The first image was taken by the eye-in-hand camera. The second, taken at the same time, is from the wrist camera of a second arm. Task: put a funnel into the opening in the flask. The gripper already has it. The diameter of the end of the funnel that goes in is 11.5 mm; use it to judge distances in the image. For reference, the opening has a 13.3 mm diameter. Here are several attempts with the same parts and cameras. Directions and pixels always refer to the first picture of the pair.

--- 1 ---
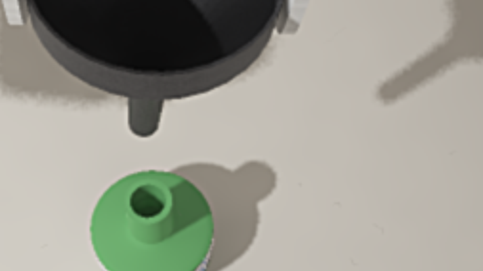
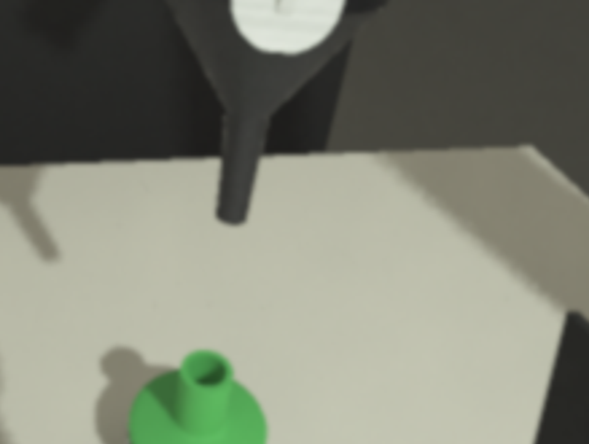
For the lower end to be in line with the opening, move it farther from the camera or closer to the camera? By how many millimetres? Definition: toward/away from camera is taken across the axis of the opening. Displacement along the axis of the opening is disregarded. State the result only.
0.4 mm farther
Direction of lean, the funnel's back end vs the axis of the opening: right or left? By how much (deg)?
5° right
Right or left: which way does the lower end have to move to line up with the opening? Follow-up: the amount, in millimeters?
2.3 mm left
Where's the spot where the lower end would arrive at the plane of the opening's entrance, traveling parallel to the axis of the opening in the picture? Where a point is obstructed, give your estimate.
(154, 201)
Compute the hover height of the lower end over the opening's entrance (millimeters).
63.4

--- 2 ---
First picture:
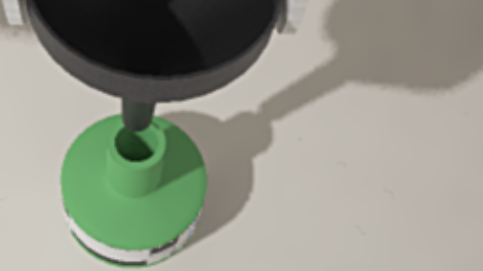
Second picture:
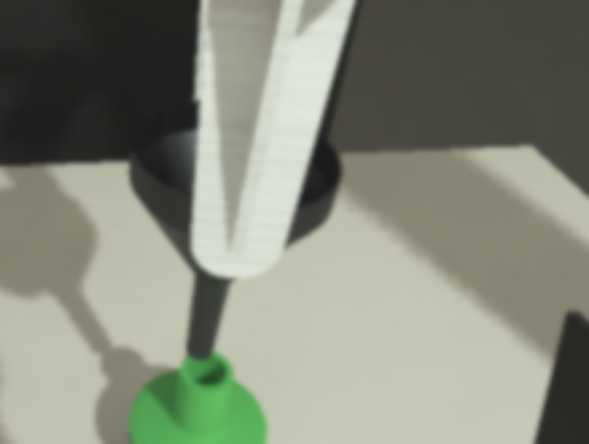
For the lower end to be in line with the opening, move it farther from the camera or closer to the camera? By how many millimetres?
3.6 mm closer
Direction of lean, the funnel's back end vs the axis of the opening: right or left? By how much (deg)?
2° right
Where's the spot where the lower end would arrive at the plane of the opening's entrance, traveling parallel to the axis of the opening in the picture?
(136, 131)
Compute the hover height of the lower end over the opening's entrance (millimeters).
9.7

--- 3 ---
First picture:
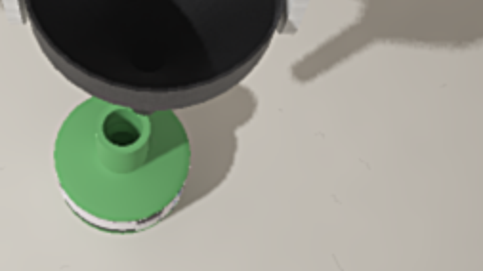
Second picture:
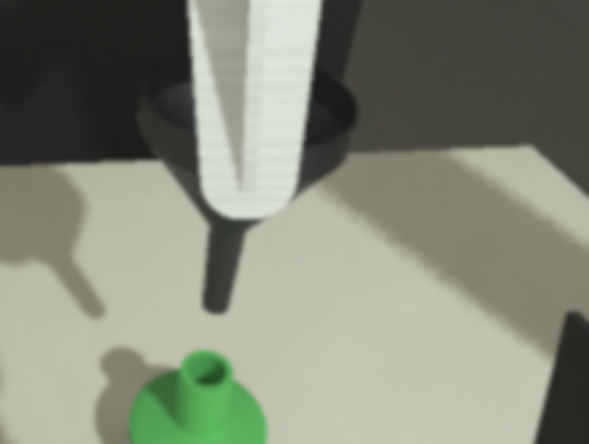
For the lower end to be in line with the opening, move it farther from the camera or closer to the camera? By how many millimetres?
0.0 mm
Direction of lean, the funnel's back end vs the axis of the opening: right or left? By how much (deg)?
0°
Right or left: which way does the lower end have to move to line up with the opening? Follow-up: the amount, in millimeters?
6.4 mm left
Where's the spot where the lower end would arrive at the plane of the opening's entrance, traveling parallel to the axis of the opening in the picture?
(142, 128)
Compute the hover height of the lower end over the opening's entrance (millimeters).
24.3
